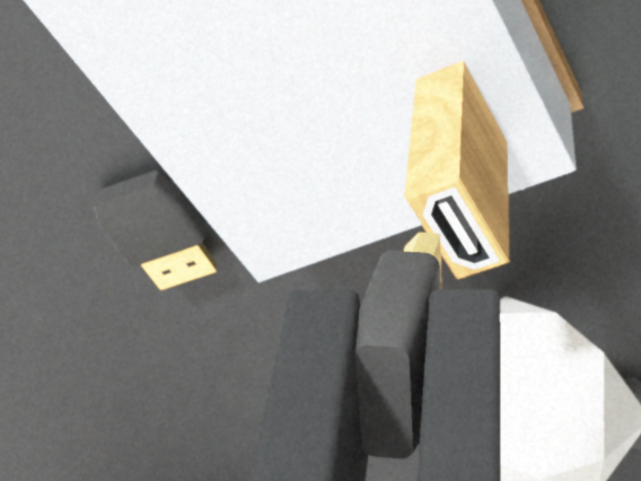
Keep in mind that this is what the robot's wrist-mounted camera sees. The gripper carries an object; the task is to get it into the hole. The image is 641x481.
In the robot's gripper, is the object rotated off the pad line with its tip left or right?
right
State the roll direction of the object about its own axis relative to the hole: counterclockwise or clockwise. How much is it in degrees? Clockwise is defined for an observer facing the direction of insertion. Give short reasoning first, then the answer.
Across its tip, its midline runs from (407,278) to (441,280)
Matched to the hole, that would run from (408,284) to (440,274)
So it's rolled about 24° clockwise
So: clockwise, 24 degrees
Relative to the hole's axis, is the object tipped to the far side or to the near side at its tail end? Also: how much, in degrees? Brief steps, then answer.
If it were straight, the object would be seen about 43° from end-on
It's seen about 32° from end-on
Its tail end leans 43 - 32 = 11° to the near side, so its tip points to the far side
So: near side, 11 degrees
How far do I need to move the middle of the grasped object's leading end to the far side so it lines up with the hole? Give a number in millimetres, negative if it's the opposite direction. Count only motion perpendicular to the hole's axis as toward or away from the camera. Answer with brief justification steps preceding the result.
Tip at (424,279), hole at (458,232)
Gap along the axis ≈ 26.8 mm
Pushed straight in, it lands at (433,154)
Its miss has a component of 75.7 px to the near side
Scale that way ≈ 5.19 px/mm
Offset = 75.7 / 5.19 = 14.6 mm
So: 14.6
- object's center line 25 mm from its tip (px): (387,396)
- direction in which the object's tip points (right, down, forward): [0.10, -0.53, 0.84]
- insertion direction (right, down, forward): [0.00, -0.70, 0.71]
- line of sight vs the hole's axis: 41 degrees
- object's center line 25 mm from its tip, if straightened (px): (413,432)
